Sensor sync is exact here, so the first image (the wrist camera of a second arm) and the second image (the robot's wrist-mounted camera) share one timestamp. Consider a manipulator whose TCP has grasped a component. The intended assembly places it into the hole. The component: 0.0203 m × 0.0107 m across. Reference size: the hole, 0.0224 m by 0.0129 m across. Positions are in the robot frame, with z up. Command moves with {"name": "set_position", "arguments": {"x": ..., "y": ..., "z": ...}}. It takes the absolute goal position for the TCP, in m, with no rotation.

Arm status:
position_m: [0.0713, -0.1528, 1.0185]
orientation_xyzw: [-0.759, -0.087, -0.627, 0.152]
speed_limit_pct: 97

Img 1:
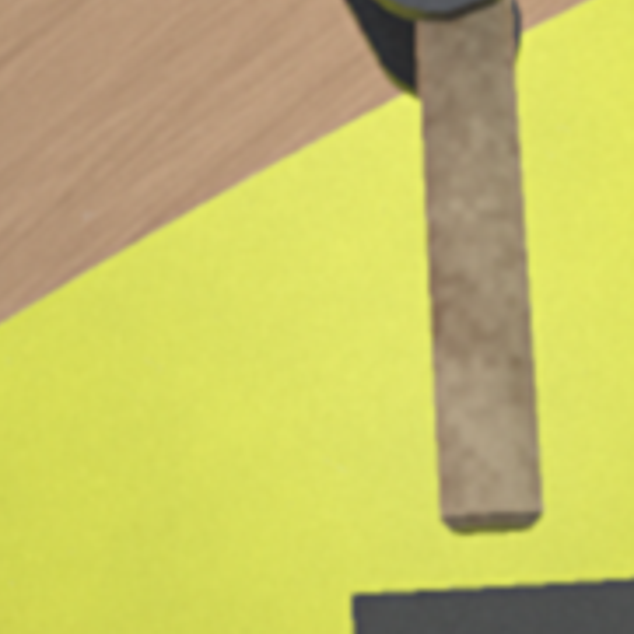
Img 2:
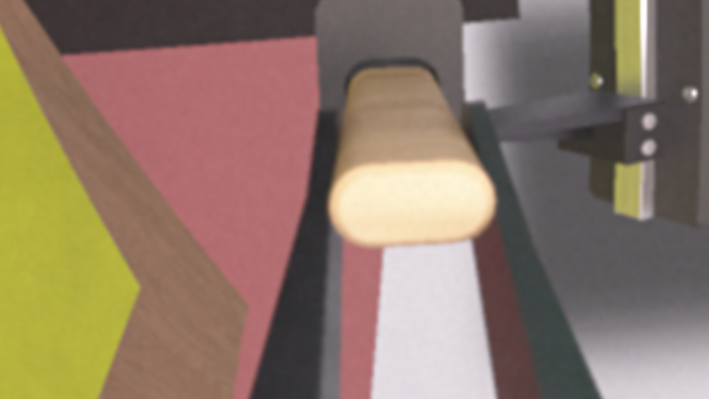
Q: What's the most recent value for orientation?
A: [-0.759, -0.087, -0.627, 0.152]
